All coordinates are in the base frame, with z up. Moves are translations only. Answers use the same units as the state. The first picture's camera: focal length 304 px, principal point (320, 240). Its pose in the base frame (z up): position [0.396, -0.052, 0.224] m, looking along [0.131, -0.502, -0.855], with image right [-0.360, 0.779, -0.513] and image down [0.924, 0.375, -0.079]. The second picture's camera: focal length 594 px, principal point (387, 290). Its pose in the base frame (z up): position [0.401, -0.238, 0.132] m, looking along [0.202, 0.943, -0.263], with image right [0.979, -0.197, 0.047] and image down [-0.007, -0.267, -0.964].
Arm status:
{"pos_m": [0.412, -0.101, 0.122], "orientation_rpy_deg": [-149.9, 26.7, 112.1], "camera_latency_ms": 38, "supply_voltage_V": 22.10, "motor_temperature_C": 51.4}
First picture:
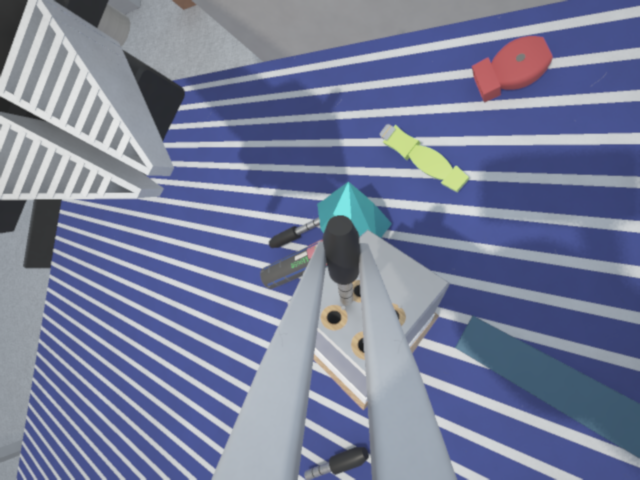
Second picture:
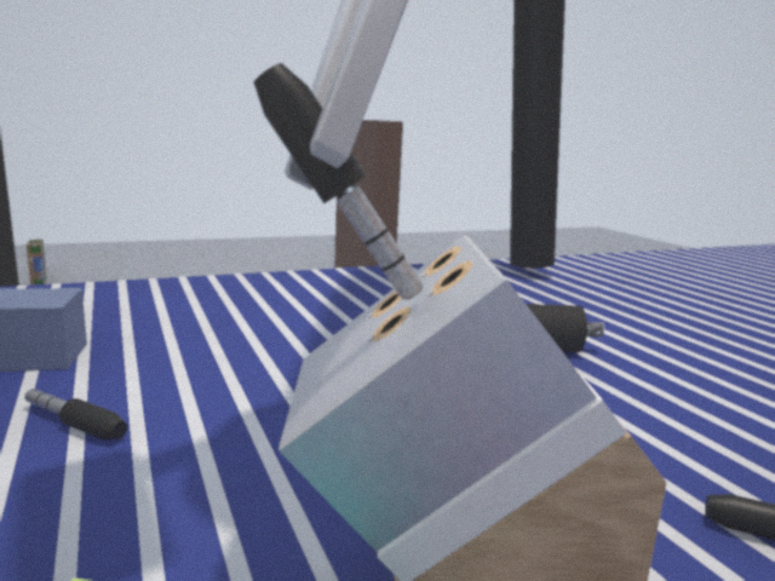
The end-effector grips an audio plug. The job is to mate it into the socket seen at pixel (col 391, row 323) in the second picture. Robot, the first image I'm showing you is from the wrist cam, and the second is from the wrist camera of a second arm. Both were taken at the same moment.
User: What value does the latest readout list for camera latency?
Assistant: 38 ms

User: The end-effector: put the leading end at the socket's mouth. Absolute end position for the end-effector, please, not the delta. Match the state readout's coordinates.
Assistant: [0.407, -0.099, 0.114]
